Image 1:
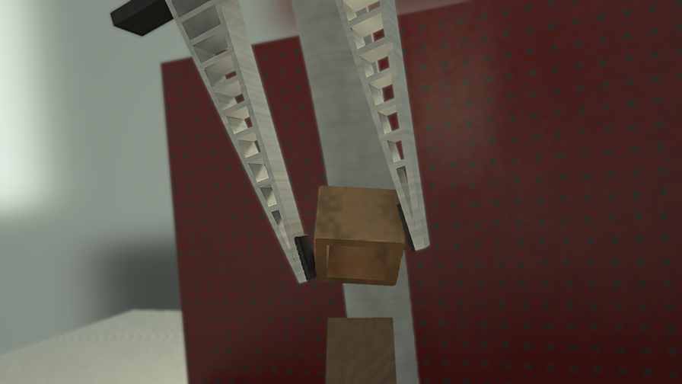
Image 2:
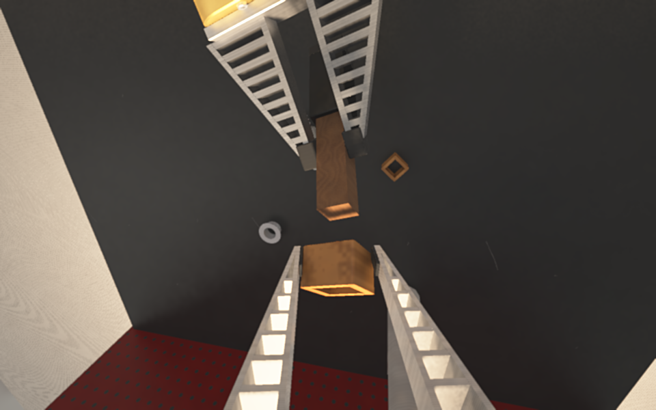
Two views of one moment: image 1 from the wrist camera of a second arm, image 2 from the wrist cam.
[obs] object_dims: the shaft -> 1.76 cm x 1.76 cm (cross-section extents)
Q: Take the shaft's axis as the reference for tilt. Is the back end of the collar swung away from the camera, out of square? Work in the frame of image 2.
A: No
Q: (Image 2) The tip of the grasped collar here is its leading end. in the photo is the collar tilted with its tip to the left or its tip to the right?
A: right
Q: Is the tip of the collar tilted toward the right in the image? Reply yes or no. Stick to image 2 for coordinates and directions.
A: yes
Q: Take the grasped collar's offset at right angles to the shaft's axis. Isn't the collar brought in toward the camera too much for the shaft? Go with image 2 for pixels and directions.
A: Yes
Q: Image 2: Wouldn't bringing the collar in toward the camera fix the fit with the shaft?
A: No
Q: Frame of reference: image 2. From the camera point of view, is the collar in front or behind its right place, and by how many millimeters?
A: In front, 2.5 mm
